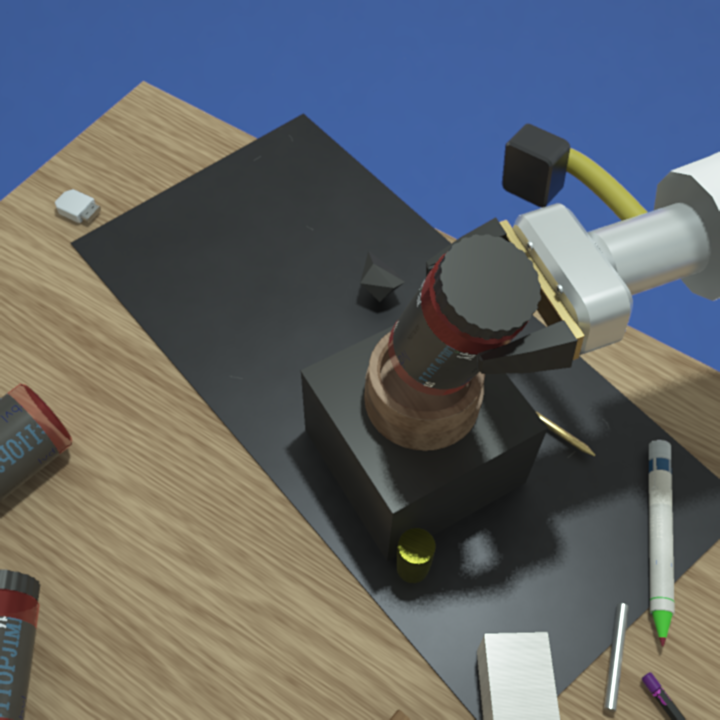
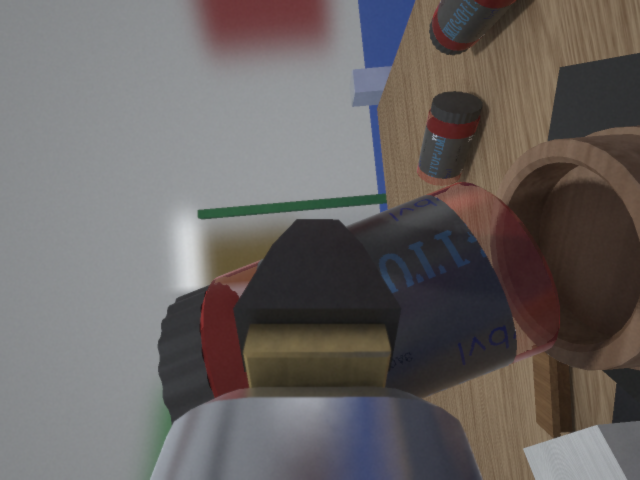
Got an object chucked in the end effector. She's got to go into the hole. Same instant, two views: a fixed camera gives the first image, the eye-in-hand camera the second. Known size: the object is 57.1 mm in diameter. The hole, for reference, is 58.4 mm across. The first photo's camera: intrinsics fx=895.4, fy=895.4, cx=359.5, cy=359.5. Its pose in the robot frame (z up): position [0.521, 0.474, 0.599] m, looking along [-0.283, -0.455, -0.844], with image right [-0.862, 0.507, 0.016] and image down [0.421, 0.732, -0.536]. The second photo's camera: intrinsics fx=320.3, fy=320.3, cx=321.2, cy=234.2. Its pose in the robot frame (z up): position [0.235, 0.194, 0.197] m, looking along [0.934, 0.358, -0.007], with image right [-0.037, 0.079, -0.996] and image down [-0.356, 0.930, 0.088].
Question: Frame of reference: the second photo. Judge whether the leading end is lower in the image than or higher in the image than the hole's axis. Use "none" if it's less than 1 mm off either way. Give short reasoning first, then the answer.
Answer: Leading end at (493, 262), hole at (547, 252)
Gap along the axis ≈ 19.2 mm
Pushed straight in, it lands at (552, 256)
Its miss has a component of 4.7 px toward the bottom of the picture
Scale that way ≈ 3.07 px/mm
Offset = 4.7 / 3.07 = 1.5 mm
So: lower
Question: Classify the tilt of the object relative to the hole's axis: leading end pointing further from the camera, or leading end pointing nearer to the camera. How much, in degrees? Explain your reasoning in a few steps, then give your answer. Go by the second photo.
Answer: If it were straight, the object would be seen about 62° from end-on
It's seen about 66° from end-on
Its rear end leans 66 - 62 = 4° further from the camera, so its leading end points nearer to the camera
So: nearer, 4°
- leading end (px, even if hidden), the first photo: (432, 352)
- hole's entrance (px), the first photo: (426, 369)
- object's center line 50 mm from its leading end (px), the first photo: (459, 320)
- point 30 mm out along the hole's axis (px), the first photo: (430, 342)
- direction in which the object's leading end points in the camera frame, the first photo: [-0.22, 0.35, 0.91]
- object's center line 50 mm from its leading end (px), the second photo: (350, 317)
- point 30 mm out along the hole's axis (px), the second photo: (458, 260)
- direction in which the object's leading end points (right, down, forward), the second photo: [0.93, -0.37, -0.01]
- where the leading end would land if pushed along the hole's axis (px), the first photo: (430, 368)
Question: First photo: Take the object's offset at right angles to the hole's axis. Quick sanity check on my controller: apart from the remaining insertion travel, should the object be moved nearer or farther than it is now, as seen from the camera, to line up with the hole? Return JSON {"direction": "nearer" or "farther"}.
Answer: {"direction": "nearer"}
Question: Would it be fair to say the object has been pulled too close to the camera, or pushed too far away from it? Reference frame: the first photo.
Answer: pushed
